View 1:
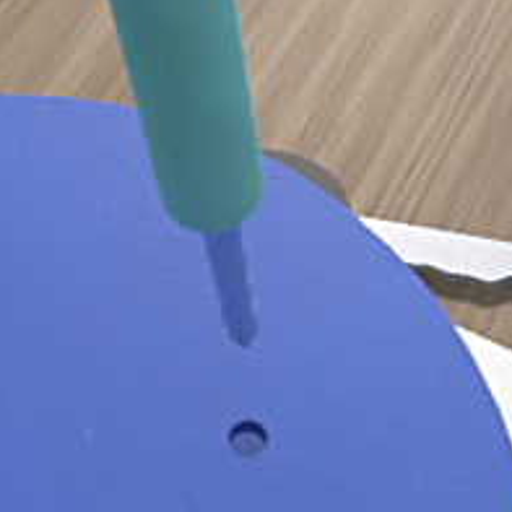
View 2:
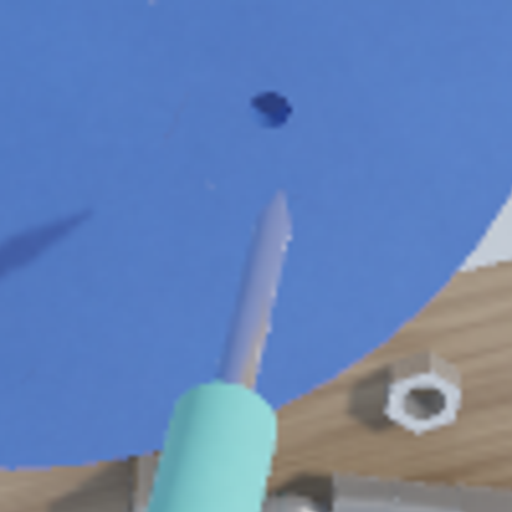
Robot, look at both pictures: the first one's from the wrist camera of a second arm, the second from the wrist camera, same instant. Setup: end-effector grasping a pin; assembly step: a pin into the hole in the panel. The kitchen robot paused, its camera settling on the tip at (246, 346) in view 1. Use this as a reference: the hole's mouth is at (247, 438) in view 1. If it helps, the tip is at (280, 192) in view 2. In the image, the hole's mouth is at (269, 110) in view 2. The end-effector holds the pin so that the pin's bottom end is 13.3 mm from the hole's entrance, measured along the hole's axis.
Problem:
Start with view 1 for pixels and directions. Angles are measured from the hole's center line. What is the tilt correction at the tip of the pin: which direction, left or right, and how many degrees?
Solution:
Left, 6°

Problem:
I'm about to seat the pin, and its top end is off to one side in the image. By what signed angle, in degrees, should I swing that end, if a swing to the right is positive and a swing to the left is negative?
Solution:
6°

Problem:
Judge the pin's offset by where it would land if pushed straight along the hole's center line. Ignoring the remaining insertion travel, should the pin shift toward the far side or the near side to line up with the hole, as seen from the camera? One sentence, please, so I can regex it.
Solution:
It should shift toward the near side.

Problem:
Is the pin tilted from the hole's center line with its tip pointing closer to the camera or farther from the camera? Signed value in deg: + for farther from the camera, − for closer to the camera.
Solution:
7

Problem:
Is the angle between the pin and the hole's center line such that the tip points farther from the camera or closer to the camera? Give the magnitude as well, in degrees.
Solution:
7° farther
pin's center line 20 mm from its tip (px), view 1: (222, 236)
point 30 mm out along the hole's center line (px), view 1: (260, 250)
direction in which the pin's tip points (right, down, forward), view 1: [0.04, 0.61, 0.79]
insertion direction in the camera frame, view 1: [-0.07, 0.70, 0.72]
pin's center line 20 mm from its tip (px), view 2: (241, 352)
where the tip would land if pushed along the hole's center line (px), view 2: (277, 96)
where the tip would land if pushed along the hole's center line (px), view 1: (241, 423)
